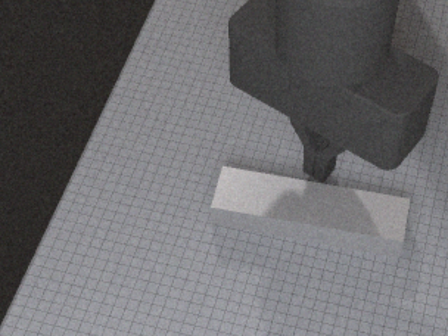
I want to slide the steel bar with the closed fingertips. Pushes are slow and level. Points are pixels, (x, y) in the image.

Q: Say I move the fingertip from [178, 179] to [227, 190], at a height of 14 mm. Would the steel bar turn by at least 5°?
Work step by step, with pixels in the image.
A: In the image, it goes mostly right.
The center of mass is at [310, 211].
The push's line passes through the center of mass.
Pushing right, through the center of mass, slides it with almost no turn.
Answer: No.
